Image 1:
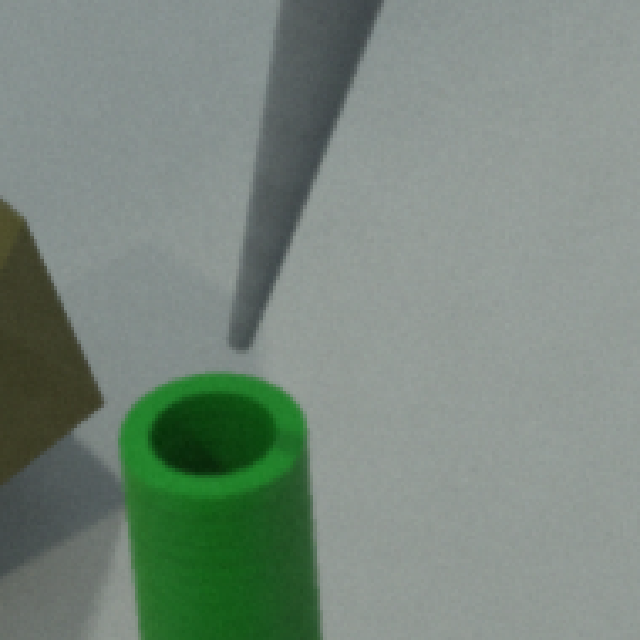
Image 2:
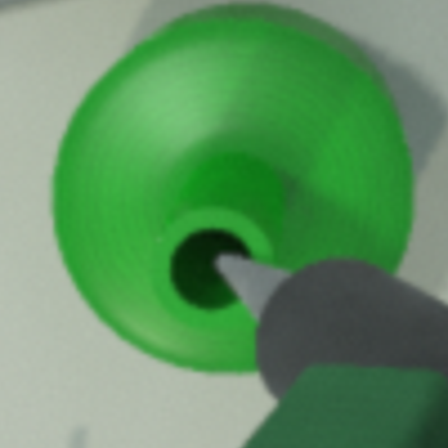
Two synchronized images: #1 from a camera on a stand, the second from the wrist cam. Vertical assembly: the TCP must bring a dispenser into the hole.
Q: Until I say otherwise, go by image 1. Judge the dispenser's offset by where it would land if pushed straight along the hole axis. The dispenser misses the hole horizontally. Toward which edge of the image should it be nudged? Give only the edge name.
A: left
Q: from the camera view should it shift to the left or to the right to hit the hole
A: to the left
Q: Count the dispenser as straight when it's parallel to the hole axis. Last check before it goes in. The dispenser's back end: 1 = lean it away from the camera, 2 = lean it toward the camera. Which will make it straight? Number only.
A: 1
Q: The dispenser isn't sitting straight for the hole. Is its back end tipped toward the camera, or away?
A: Toward
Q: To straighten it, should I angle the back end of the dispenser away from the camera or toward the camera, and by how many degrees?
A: Away from the camera, 3.5 degrees
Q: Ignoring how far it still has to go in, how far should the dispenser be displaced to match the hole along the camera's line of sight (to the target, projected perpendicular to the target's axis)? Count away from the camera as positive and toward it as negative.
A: -1.3 mm
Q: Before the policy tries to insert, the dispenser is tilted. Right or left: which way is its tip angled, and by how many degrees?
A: Left, 14.6 degrees
